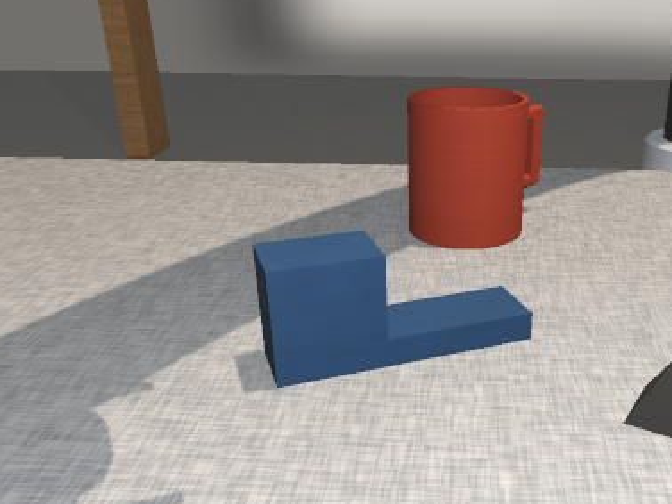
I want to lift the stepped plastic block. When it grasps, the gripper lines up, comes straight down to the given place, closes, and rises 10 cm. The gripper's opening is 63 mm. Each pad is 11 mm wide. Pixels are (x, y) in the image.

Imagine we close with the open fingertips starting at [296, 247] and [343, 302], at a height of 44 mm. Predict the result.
It's held firmly, and lifts cleanly.
